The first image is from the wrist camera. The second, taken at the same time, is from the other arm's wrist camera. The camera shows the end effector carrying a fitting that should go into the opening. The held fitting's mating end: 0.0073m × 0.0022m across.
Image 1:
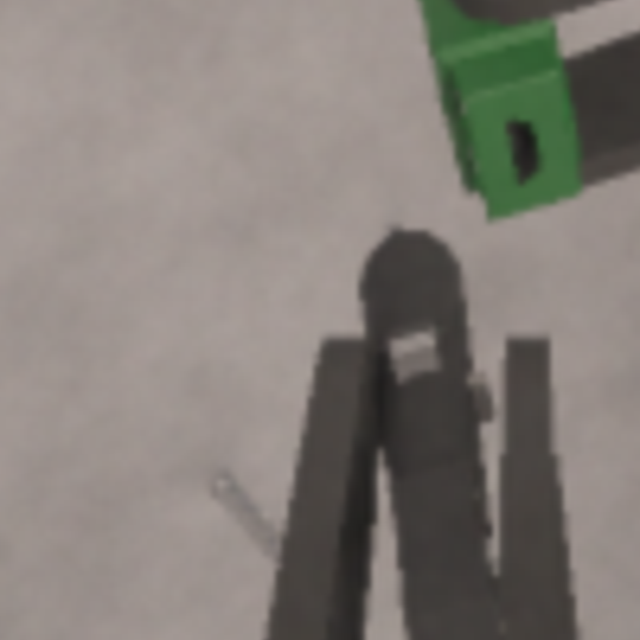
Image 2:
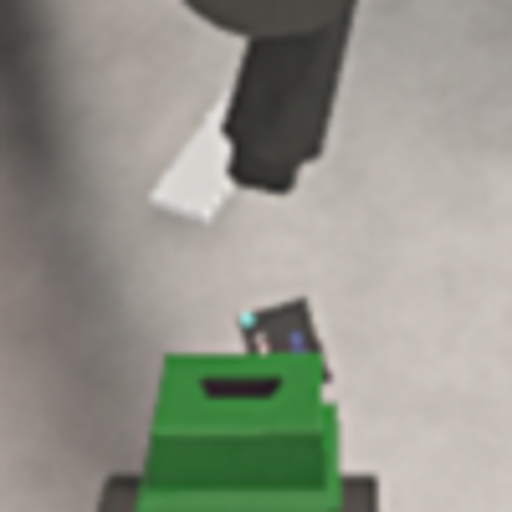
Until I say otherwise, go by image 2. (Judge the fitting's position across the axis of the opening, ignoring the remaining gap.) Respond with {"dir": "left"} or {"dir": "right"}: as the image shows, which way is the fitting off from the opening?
{"dir": "right"}
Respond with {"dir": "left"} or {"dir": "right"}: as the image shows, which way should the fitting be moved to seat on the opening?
{"dir": "left"}
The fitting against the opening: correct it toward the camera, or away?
toward the camera
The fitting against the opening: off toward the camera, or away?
away
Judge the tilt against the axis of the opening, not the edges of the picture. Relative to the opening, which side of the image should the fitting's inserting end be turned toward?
Right
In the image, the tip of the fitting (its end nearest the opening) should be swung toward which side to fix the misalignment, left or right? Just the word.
right
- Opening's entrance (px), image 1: (524, 149)
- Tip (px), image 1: (408, 260)
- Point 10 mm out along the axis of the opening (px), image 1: (546, 210)
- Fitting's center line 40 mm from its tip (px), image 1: (443, 528)
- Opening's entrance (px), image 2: (240, 388)
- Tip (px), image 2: (259, 185)
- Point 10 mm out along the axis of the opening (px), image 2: (237, 298)
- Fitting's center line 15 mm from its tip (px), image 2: (295, 53)
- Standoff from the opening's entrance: 12.7 mm
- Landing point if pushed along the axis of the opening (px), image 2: (262, 292)
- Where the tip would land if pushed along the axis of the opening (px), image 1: (390, 177)
